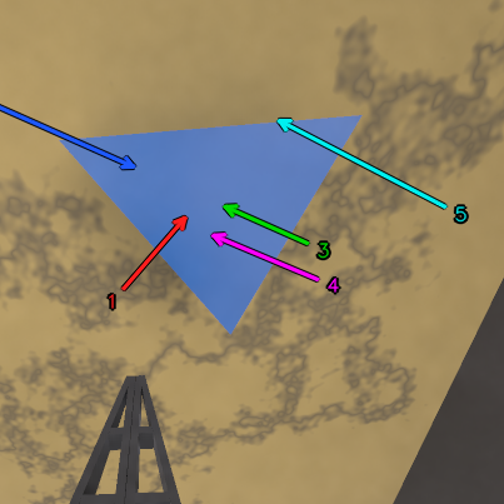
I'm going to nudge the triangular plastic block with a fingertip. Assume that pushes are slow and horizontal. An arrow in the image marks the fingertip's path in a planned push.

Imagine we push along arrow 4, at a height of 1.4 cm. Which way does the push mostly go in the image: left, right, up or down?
left

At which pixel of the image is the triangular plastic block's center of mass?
(206, 199)

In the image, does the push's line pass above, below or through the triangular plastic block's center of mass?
Below it

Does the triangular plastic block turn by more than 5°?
Yes
